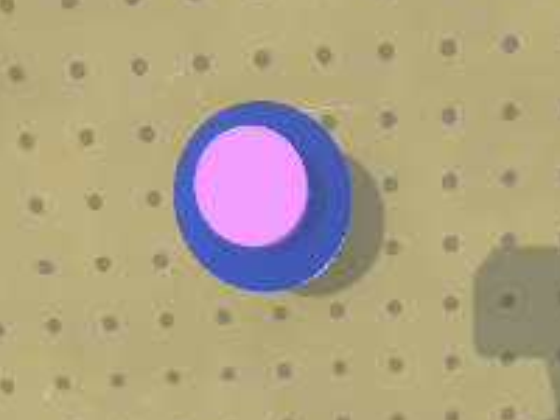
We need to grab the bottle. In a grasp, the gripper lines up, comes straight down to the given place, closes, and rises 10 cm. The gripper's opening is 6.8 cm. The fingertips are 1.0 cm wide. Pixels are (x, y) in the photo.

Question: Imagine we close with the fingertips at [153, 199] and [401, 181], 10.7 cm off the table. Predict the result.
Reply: It's held firmly, and lifts cleanly.
